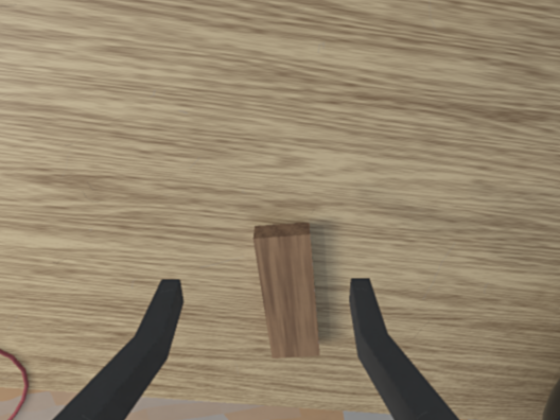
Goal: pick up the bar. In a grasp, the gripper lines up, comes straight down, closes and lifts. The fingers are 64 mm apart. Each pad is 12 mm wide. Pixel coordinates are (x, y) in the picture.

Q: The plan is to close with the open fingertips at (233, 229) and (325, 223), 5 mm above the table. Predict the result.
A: It's held firmly, and lifts cleanly.
